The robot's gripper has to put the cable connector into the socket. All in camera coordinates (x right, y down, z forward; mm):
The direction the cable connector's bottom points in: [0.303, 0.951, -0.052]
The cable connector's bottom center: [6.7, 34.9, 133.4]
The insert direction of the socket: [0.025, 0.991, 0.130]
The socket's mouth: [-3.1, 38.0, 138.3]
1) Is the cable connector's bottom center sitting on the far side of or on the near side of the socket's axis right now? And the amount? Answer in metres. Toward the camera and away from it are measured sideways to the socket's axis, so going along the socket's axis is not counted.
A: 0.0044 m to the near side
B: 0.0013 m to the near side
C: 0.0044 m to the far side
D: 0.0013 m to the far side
A
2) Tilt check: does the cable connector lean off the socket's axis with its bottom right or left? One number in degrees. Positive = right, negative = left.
16
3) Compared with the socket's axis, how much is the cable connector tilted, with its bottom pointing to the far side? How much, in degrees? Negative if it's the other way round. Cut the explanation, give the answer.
-10
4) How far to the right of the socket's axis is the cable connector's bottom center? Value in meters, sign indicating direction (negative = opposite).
0.0099
